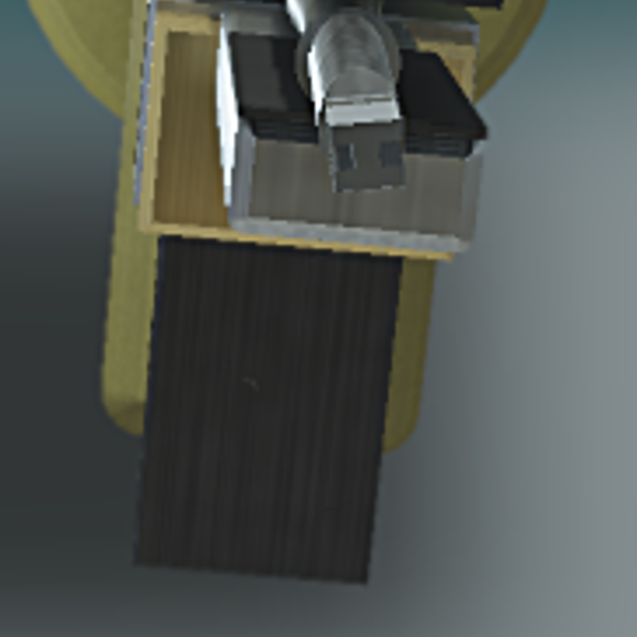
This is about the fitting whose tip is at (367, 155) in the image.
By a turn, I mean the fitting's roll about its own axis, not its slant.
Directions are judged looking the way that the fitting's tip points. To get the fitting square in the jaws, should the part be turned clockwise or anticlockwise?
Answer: anticlockwise
